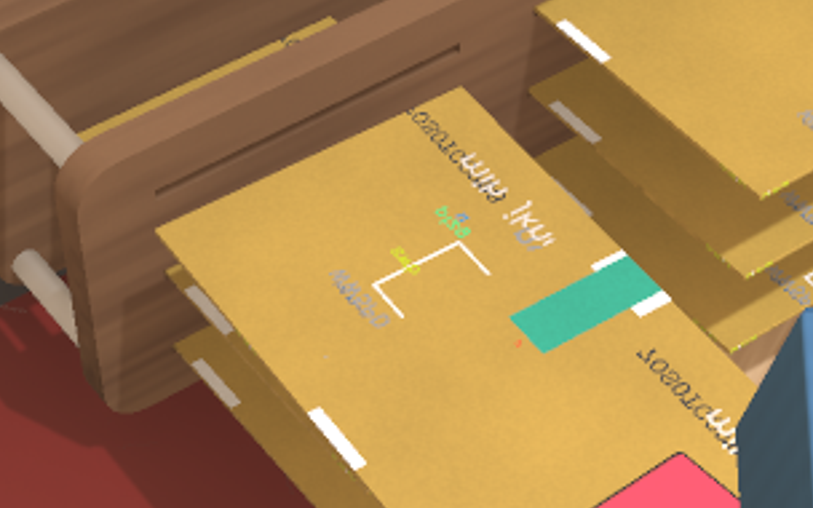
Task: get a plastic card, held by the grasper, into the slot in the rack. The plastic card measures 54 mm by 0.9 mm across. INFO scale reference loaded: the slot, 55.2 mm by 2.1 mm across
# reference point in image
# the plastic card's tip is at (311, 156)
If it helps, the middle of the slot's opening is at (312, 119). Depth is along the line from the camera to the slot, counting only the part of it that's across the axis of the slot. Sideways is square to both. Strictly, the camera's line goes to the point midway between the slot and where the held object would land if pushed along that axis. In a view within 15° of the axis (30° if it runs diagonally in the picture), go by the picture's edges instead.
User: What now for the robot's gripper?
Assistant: Tilt the plastic card's rear end 3° up in the image and 3° toward the camera, pivoting on its tip. Move the plastic card 3.9 mm up in the image and 3.3 mm away from the camera. Then push it straight in.

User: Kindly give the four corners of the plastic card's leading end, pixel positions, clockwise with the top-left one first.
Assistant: (162, 224), (453, 88), (452, 93), (162, 228)

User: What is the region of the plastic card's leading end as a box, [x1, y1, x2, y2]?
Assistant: [162, 88, 453, 228]

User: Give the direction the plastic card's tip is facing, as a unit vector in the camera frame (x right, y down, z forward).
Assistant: [-0.57, -0.68, 0.46]

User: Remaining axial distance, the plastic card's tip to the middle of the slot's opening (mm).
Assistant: 7.2 mm

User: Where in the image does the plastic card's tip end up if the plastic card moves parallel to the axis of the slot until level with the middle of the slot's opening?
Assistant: (284, 129)

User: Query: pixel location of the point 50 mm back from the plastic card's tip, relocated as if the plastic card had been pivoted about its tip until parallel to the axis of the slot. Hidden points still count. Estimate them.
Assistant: (524, 365)
